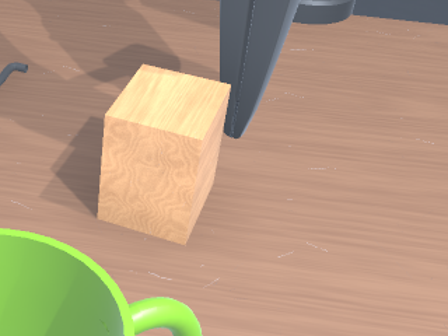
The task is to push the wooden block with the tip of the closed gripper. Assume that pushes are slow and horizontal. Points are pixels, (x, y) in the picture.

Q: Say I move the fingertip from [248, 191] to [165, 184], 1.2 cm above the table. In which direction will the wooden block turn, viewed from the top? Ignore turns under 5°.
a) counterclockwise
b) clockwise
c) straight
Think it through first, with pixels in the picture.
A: In the picture, it goes mostly left.
The center of mass is at [163, 152]. Projected to the push's height, it's at [159, 183].
The push's line passes through the center of mass.
Pushing left, through the center of mass, slides it with almost no turn.
Answer: c
